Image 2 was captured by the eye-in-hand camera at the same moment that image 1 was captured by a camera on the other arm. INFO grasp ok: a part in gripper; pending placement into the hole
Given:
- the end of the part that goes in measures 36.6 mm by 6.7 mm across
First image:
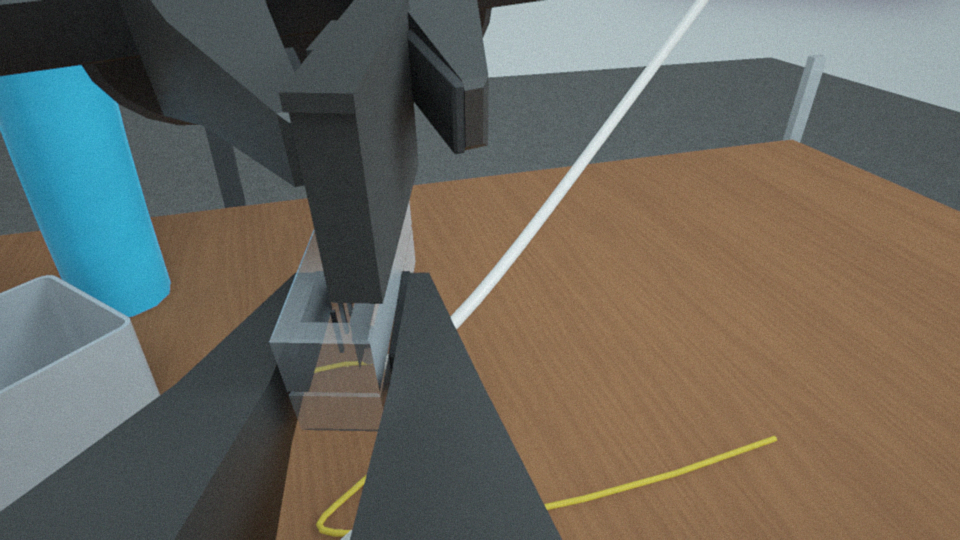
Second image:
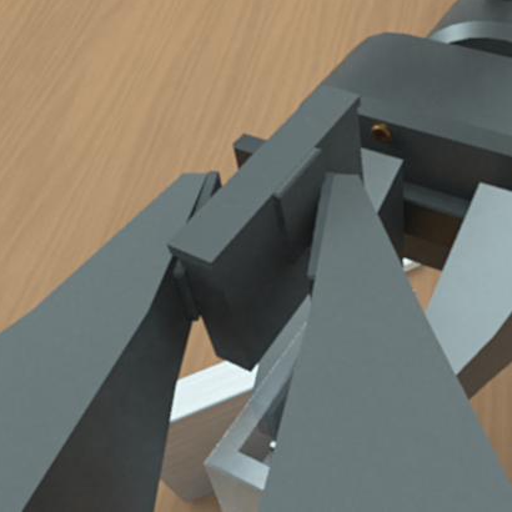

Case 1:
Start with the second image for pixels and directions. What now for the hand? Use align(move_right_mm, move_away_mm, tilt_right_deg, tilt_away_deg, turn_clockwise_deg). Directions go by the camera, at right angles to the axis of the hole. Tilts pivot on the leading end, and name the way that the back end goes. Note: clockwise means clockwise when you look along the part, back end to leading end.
align(1.6, -10.9, 2, 2, -1)
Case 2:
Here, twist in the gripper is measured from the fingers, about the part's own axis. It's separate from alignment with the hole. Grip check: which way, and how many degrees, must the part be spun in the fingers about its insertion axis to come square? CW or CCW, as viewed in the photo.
CCW 26°
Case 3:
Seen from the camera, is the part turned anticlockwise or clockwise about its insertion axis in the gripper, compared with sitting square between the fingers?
Clockwise
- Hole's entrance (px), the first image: (349, 244)
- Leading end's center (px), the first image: (381, 223)
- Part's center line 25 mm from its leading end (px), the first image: (360, 56)
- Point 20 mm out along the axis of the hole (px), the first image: (328, 140)
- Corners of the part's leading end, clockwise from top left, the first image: (381, 165), (418, 166), (383, 305), (330, 304)
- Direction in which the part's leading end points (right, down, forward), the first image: [0.00, 0.78, 0.62]
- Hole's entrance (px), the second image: (320, 366)
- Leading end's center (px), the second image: (298, 280)
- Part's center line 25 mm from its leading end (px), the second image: (276, 175)
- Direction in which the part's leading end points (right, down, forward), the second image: [0.02, 0.72, 0.69]
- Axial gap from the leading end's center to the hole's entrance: 10.2 mm
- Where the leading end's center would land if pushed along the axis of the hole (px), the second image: (304, 317)
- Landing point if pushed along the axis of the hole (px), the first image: (389, 273)
